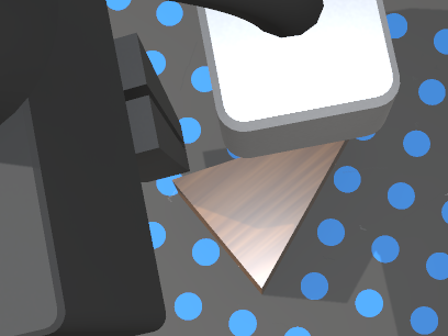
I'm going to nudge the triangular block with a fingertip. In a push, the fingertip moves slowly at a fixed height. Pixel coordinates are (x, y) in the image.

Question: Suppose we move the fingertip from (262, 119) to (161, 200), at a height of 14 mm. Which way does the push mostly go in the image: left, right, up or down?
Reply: left

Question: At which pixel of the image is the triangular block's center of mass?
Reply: (263, 202)

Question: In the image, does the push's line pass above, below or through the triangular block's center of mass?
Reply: Above it

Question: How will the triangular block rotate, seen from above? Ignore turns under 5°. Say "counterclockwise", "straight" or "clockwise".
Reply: counterclockwise
